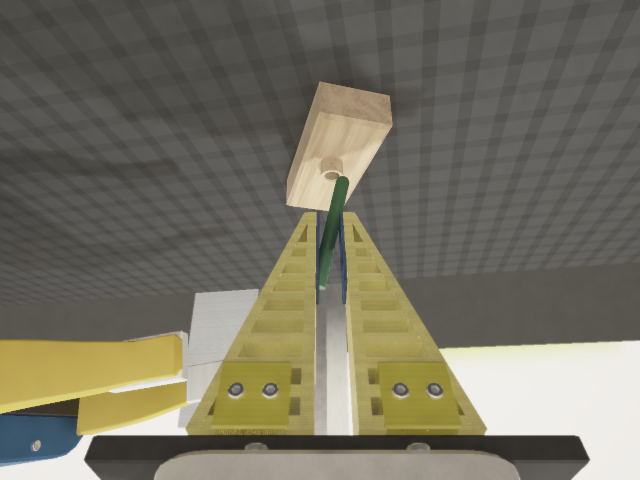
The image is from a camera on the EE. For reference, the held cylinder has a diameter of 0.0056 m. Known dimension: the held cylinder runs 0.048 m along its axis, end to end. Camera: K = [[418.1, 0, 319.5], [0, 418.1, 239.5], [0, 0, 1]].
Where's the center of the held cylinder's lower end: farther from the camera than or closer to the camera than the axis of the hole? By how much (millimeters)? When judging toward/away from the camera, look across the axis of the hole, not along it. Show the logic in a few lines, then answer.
Tip at [343, 176], hole at [331, 177]
Gap along the axis ≈ 15.6 mm
Pushed straight in, it lands at [342, 146]
Its miss has a component of 30.0 px closer to the camera
Scale that way ≈ 1.35 px/mm
Offset = 30.0 / 1.35 = 22.2 mm
=> Closer, 22.2 mm
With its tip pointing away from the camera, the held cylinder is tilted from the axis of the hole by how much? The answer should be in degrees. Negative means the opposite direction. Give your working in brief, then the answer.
Tip at [343, 176]
30 mm back along its center line: [328, 243]
If it were straight, that would be at [345, 242]
The difference has a component of 2.0 px farther from the camera
At about 1.15 px/mm, that's 2.0 / 1.15 = 1.7 mm
Its tail end leans asin(1.7 / 30) = 3° that way, so its tip points closer to the camera
=> -3
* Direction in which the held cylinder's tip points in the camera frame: [0.22, -0.90, 0.37]
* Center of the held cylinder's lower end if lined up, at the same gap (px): [332, 205]
